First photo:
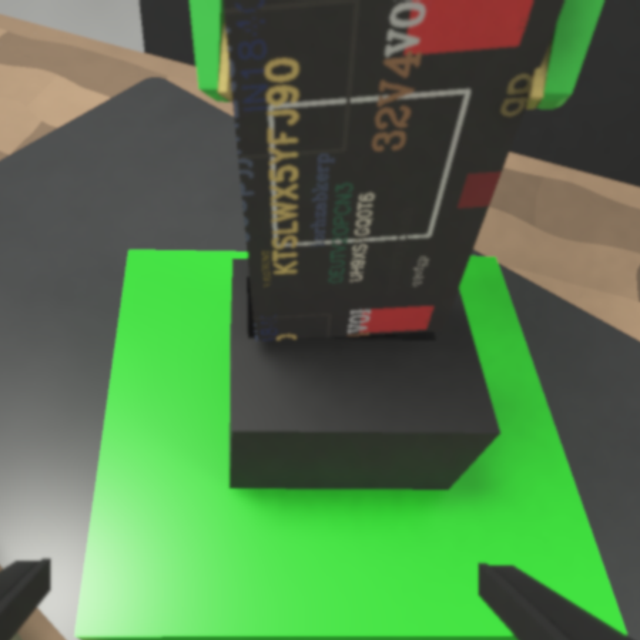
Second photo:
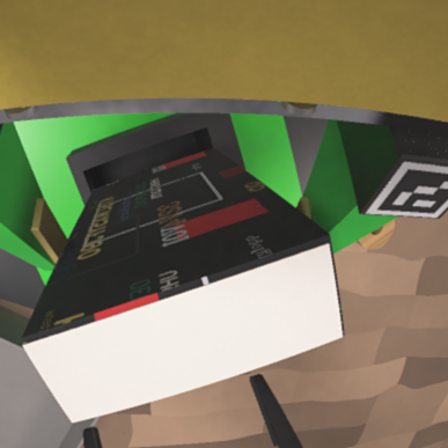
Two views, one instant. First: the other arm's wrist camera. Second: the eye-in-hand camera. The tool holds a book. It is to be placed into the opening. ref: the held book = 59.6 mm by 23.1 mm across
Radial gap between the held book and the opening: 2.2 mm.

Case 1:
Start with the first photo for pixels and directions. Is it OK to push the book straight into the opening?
No. Tilt the book's back end 6 degrees to the right and 2 degrees away from the viewer, pivoting on its tip. Shift the book 2.1 mm to the left and 6.7 mm away from the viewer. Then guide it straight in.
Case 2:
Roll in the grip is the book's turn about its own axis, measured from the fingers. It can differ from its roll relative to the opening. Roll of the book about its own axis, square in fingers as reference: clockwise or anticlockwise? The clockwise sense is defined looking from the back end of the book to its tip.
Anticlockwise
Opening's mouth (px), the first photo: x=338, y=307
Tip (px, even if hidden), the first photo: x=344, y=309
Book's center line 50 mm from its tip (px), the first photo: x=357, y=193
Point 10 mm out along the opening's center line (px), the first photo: x=343, y=289
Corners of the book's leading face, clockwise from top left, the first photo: x=255, y=290, x=427, y=279, x=440, y=330, x=257, y=340
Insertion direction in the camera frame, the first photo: [-0.03, 0.57, 0.82]
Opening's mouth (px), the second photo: x=154, y=174
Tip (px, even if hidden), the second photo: x=160, y=190
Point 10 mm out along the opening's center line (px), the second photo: x=157, y=177
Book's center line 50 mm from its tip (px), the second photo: x=166, y=220
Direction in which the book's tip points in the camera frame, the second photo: [-0.10, -0.41, 0.91]
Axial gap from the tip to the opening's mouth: 7.8 mm
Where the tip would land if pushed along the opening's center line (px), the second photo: x=158, y=187
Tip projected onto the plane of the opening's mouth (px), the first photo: x=340, y=323
